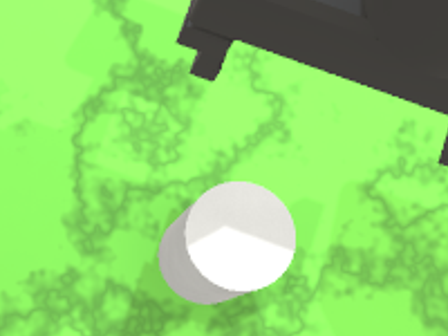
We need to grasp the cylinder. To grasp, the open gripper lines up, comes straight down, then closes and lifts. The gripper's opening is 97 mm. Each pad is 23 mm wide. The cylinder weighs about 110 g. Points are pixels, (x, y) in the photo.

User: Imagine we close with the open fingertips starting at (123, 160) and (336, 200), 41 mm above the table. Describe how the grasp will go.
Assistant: It slips out as the fingers close.
